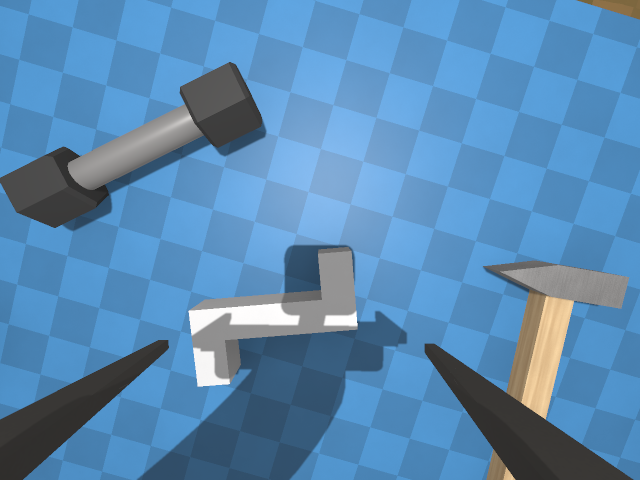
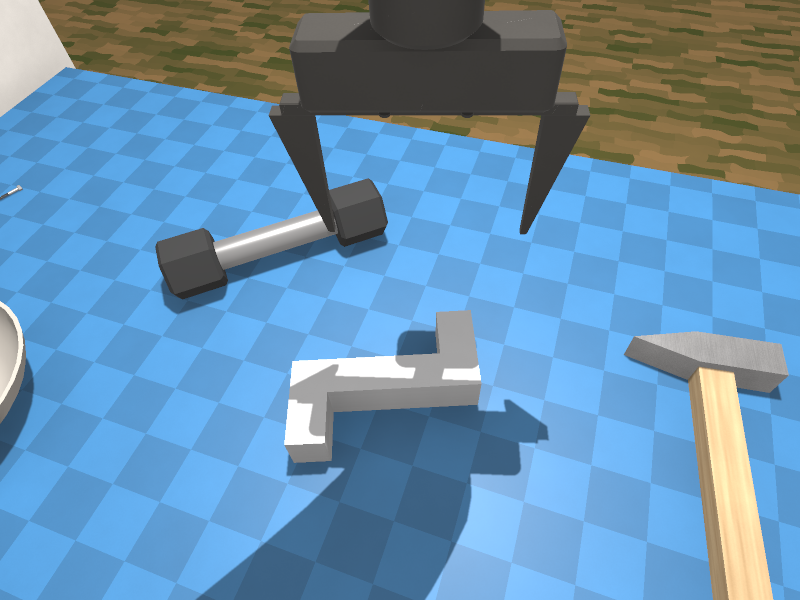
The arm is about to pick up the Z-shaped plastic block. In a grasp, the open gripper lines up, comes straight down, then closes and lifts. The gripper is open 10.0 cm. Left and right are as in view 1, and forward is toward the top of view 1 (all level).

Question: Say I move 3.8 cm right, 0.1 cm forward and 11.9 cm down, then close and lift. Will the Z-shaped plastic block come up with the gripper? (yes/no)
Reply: yes

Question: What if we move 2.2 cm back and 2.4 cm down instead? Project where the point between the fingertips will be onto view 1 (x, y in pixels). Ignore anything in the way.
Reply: (300, 368)

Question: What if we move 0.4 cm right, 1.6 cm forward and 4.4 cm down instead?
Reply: (310, 281)

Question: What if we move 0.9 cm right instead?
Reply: (320, 345)

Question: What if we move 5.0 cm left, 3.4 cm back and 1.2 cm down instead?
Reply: (184, 407)

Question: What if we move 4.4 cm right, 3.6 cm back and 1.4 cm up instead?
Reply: (419, 464)

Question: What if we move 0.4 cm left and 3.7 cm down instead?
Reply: (294, 314)

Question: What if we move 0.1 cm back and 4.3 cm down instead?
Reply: (303, 312)

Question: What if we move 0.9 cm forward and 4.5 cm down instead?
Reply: (303, 294)
